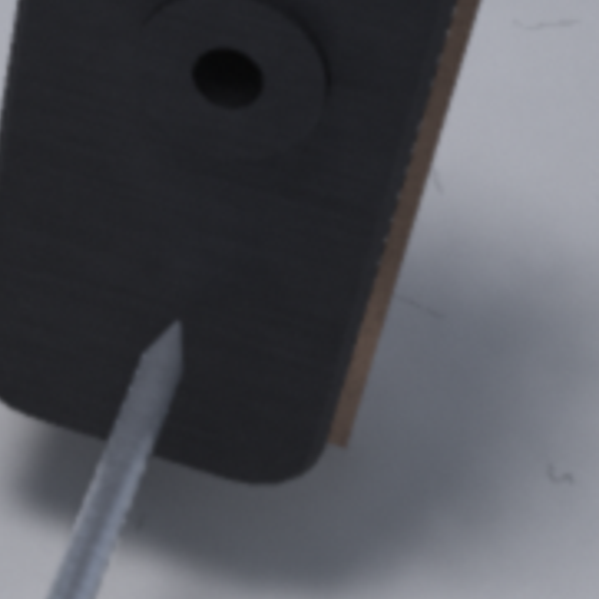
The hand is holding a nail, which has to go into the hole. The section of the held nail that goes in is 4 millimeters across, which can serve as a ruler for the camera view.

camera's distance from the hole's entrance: 21.7 cm
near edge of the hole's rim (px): (238, 50)

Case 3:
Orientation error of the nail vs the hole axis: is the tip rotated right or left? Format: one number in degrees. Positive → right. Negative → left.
0.0

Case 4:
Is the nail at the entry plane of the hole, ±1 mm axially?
yes
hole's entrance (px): (227, 78)
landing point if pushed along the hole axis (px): (178, 323)
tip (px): (178, 324)

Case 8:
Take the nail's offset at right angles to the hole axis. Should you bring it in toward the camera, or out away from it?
In toward the camera

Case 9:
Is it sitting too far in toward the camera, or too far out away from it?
Too far out away from it
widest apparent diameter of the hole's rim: 73 px
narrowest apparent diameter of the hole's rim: 59 px
